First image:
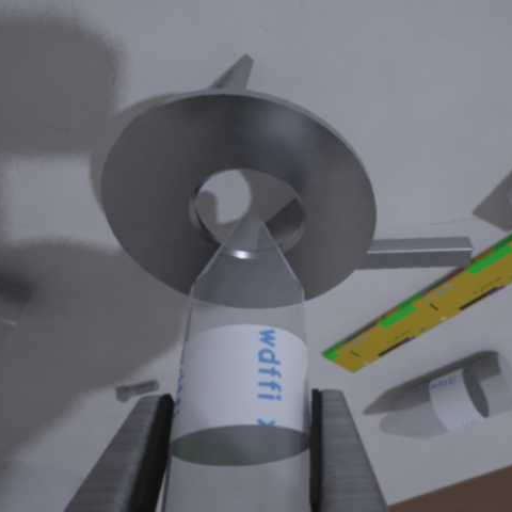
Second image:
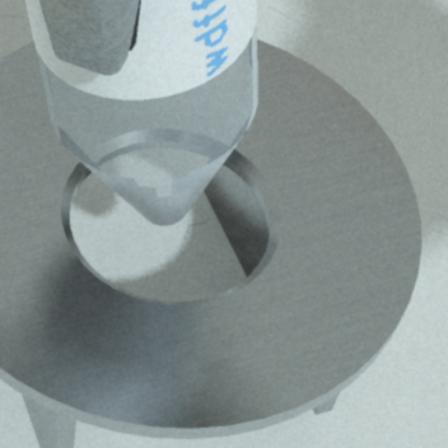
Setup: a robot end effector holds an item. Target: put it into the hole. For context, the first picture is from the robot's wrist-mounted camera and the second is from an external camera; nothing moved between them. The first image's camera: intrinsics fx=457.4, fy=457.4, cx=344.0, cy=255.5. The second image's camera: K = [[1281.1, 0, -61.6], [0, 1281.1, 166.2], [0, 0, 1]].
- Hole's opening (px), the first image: (248, 217)
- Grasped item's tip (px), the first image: (251, 223)
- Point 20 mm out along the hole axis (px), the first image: (239, 265)
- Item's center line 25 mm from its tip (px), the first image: (248, 296)
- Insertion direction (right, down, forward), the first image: [-0.03, -0.69, 0.73]
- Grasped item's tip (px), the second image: (164, 207)
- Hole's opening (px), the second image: (169, 212)
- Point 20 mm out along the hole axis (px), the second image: (184, 129)
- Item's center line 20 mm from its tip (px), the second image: (154, 123)
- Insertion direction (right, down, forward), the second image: [0.04, 0.62, 0.79]
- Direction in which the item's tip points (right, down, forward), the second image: [0.20, 0.62, 0.76]
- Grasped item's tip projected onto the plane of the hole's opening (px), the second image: (163, 214)
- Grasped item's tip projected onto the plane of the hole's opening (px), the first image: (251, 219)
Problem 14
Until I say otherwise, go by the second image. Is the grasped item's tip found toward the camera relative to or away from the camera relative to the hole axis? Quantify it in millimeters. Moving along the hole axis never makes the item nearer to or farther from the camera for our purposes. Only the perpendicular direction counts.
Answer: 1 mm toward
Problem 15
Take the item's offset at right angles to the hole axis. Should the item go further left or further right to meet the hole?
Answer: right
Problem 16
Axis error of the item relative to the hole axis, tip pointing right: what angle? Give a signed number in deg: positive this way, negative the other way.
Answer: 9.3
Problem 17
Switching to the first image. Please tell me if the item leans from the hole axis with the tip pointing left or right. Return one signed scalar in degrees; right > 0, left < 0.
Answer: -5.8
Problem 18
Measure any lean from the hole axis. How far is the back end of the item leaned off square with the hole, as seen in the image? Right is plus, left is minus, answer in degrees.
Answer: 5.8°
